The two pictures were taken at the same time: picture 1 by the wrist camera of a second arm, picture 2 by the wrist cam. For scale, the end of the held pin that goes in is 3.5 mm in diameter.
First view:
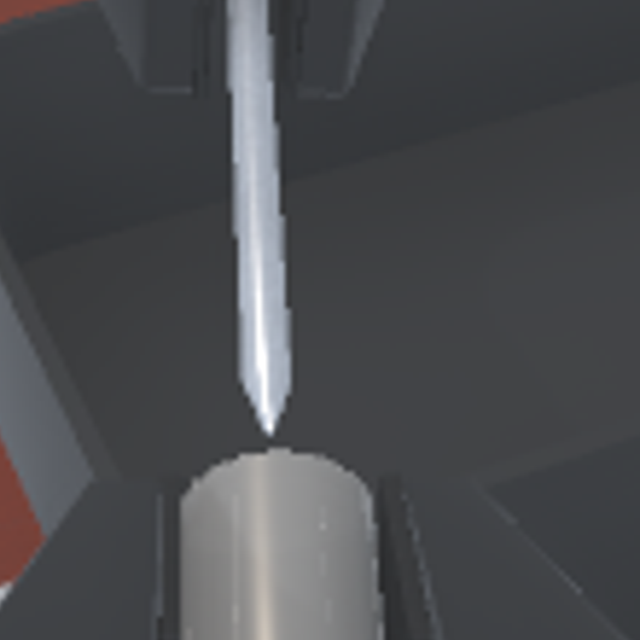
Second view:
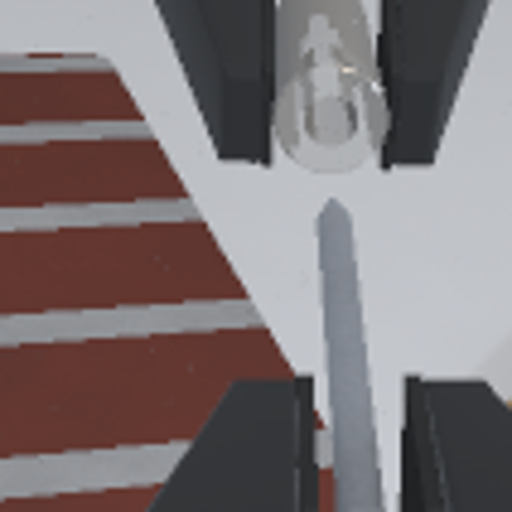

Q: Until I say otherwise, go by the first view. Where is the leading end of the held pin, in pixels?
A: (269, 433)
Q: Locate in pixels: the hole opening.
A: (276, 507)
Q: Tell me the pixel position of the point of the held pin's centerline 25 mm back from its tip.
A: (257, 201)
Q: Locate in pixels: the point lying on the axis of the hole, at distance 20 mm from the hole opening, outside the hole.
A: (266, 282)
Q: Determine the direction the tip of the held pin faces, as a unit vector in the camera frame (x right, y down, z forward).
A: [0.00, 0.70, -0.71]
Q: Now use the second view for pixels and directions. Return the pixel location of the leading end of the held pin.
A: (332, 200)
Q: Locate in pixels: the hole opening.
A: (331, 121)
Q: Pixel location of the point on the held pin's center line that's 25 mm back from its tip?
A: (342, 317)
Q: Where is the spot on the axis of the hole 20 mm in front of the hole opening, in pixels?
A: (339, 186)
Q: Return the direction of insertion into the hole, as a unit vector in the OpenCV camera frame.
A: [0.04, -0.38, 0.92]
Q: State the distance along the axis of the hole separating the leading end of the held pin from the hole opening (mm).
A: 10
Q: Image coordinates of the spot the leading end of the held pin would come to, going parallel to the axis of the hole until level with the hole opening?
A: (328, 166)
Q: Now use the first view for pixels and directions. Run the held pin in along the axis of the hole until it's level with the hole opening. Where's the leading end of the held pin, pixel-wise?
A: (274, 553)
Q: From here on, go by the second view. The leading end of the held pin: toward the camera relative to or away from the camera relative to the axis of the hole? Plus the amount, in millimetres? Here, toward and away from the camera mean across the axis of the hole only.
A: 5 mm away
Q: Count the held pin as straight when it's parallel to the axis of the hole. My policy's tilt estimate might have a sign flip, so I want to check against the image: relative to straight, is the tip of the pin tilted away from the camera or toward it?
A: The tip is tilted toward the camera.
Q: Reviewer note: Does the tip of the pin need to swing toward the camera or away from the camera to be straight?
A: The tip needs to swing 4° away from the camera.
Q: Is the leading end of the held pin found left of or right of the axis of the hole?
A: left
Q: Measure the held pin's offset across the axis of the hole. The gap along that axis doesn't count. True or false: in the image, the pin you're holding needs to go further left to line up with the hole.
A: False
